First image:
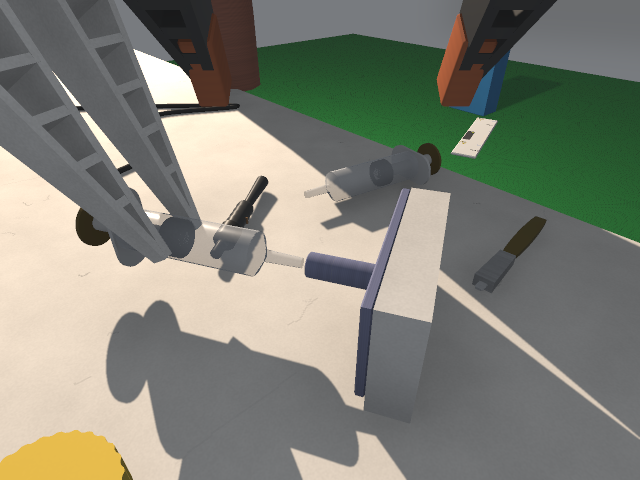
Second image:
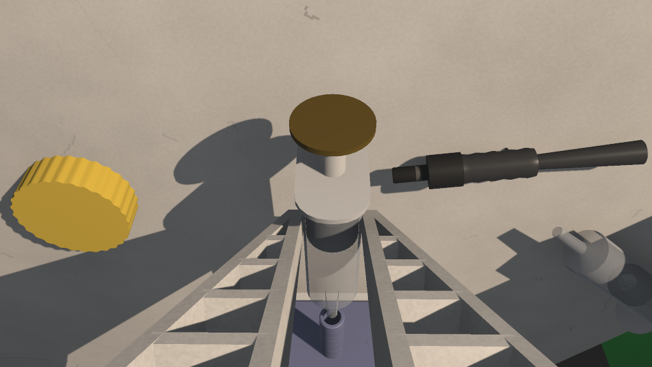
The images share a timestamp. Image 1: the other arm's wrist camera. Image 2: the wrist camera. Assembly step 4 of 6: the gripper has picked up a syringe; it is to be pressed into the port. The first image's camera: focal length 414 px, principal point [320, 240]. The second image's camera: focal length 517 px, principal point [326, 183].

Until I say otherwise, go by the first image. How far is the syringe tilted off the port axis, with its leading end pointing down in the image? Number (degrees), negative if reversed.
0.0
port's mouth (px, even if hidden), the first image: [308, 264]
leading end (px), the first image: [302, 263]
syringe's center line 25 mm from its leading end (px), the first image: [237, 249]
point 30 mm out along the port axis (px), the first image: [230, 248]
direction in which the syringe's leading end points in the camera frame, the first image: [0.95, 0.18, -0.26]
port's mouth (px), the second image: [331, 316]
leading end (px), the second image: [331, 313]
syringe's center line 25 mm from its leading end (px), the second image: [332, 274]
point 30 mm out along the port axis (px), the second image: [332, 269]
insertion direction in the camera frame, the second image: [0.01, 0.68, 0.74]
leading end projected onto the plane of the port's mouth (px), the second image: [331, 316]
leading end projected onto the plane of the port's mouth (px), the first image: [308, 264]
